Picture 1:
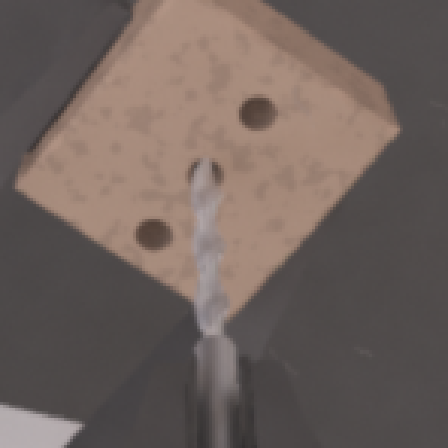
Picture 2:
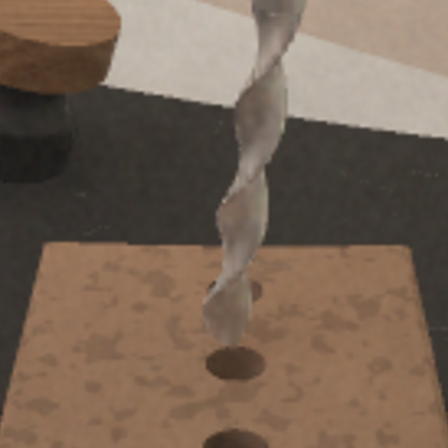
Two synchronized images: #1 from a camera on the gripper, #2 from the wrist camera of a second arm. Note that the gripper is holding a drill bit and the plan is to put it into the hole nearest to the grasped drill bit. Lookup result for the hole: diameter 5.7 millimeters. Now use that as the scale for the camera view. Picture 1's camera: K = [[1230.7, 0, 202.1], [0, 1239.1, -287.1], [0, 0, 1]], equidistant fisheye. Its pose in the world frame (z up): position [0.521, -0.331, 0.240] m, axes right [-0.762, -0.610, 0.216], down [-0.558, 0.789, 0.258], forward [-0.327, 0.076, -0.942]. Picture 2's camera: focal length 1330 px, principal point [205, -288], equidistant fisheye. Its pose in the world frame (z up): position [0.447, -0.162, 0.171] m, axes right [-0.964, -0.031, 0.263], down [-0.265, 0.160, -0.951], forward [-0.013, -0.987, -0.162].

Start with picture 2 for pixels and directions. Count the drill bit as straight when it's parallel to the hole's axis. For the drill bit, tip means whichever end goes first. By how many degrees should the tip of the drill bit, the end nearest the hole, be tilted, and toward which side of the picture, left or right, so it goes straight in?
7° to the right

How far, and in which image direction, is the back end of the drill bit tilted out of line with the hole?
7° to the right

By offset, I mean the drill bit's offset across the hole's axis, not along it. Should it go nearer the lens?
Yes

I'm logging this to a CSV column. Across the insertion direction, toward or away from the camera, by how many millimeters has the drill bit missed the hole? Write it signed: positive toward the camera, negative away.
-1.8

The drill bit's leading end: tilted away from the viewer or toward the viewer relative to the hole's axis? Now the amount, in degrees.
Away, 7 deg

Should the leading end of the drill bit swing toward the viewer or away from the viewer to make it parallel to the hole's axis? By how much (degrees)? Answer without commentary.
Toward, 7 deg

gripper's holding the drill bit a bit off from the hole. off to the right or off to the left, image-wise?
to the left

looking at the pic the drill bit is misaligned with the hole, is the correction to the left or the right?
to the right

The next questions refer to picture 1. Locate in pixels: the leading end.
[205, 169]

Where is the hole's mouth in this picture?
[205, 176]

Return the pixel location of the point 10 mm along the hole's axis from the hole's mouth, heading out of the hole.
[205, 208]

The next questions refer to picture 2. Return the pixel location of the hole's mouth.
[235, 363]

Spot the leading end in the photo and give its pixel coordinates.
[222, 333]

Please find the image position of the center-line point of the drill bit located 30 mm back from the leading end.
[266, 73]

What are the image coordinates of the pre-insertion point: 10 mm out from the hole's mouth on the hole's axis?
[237, 278]

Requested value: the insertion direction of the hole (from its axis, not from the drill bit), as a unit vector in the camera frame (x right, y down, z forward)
[0.00, 0.99, 0.16]

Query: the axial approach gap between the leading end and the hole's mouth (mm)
2.3 mm

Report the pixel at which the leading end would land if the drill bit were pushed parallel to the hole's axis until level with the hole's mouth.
[221, 352]

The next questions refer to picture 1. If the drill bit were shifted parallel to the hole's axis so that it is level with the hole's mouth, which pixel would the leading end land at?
[205, 162]

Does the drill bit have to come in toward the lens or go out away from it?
out
